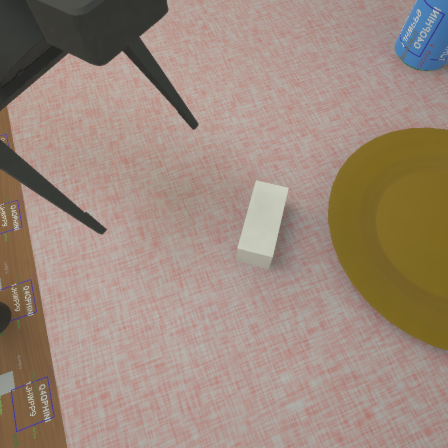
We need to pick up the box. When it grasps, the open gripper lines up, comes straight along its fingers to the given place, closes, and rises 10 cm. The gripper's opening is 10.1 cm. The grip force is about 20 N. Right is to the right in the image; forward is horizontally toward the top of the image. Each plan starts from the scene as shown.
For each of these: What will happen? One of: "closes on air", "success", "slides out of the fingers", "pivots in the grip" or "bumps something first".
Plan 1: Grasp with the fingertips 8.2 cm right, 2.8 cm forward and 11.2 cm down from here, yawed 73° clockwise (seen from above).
success
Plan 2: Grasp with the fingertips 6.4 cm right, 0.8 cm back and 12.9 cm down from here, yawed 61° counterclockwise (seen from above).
slides out of the fingers
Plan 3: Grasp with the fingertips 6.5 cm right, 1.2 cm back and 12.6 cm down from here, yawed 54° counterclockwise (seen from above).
slides out of the fingers
